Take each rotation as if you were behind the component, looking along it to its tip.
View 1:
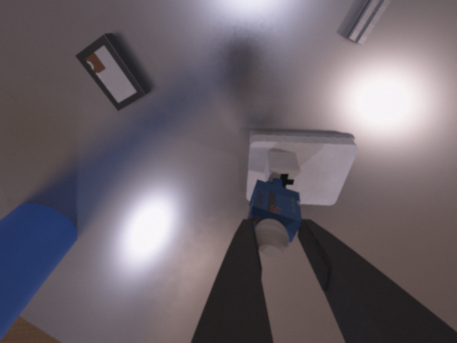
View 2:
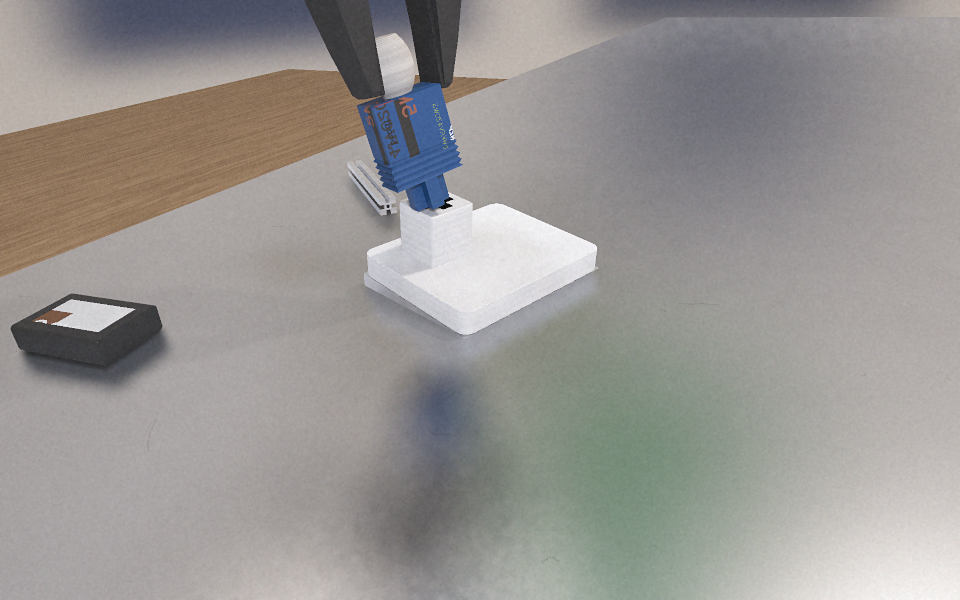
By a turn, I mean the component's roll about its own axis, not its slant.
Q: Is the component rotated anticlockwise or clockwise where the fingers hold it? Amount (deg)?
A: Clockwise, 13 degrees
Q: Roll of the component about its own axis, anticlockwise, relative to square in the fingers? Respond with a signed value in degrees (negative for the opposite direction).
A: -13
